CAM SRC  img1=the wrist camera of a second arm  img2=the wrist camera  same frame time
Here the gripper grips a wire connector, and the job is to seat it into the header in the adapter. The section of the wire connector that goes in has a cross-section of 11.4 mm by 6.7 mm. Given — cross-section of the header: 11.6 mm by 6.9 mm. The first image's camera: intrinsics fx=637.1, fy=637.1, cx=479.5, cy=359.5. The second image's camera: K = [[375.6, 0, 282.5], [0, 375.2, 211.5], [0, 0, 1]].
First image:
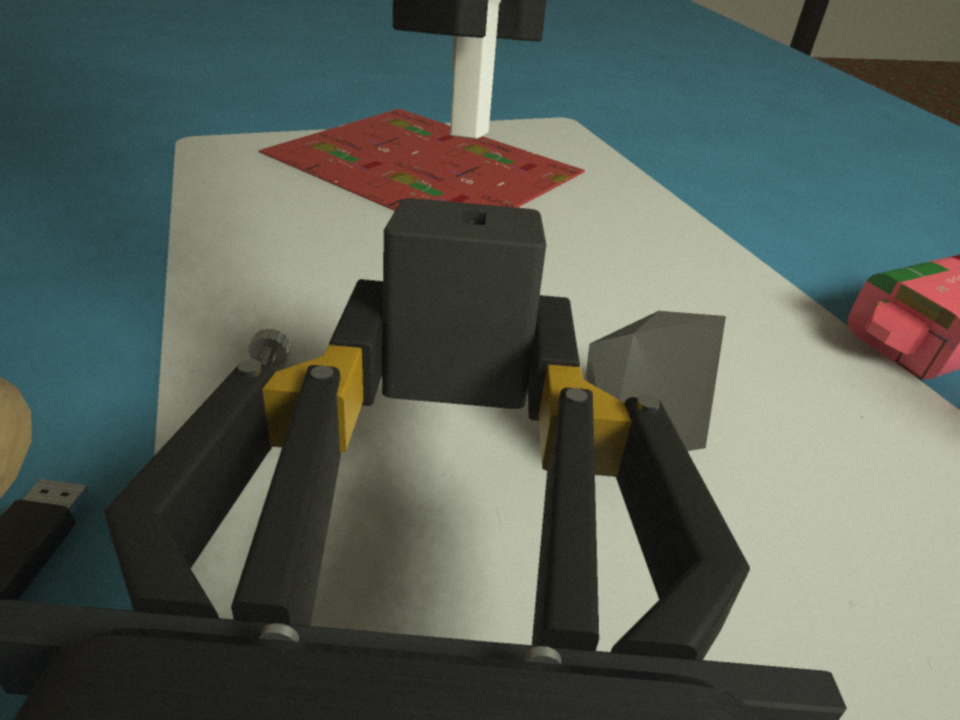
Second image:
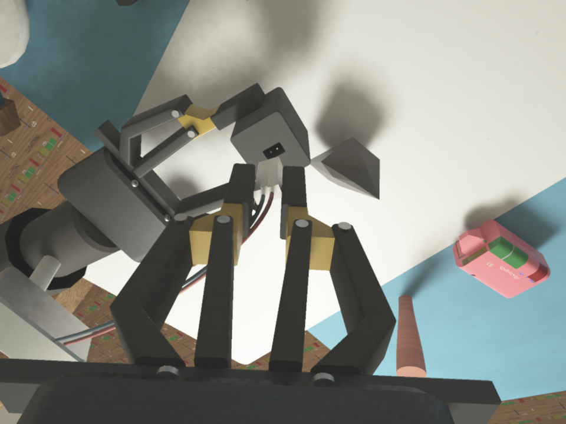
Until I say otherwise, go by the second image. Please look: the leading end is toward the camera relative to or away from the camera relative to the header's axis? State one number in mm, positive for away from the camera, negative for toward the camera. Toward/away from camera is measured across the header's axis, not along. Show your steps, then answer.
The second image: leading end at (270, 164), header at (273, 151)
The first image: leading end at (469, 134), header at (472, 217)
Let g be the gap along the axis, d the offset away from the second image's camera, and s the offset to the right in the second image
s ≈ -1.2 mm
In the second image it looks 6.9 mm out along the axis: 0.43 g + 0.9 d + 0.01 s = 6.9
In the first image it looks 19.2 mm out along the axis: 0.97 g - 0.16 d + 0.2 s = 19.2
Solving: g = 19.8 mm, d = -1.8 mm
So: -1.8

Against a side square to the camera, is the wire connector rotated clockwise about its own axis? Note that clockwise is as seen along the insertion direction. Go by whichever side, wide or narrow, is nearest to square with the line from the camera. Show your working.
Across its leading end, its midline runs from (260, 167) to (280, 161)
Square to the camera, that would run from (259, 163) to (281, 165)
So it's rolled about 25° counterclockwise
So: No

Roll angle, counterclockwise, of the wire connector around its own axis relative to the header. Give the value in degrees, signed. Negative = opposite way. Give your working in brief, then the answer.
Across its leading end, its midline runs from (260, 167) to (280, 161)
Matched to the header, that would run from (261, 169) to (279, 159)
So it's rolled about 12° clockwise
So: -12

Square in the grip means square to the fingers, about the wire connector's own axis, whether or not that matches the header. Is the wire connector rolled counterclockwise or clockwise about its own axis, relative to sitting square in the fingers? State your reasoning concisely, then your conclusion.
Across its leading end, its midline runs from (260, 167) to (280, 161)
Square in the fingers, that would run from (259, 164) to (281, 165)
So it's rolled about 22° counterclockwise
So: Counterclockwise
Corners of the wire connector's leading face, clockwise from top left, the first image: (449, 135), (462, 129), (488, 133), (477, 139)
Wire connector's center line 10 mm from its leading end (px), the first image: (472, 88)
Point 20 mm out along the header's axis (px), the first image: (478, 134)
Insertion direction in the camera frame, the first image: [-0.08, 0.88, 0.46]
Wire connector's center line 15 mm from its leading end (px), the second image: (269, 178)
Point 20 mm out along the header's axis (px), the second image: (272, 168)
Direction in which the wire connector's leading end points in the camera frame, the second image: [0.02, -0.56, 0.83]
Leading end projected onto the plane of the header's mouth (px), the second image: (272, 148)
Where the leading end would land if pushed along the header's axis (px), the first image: (463, 216)
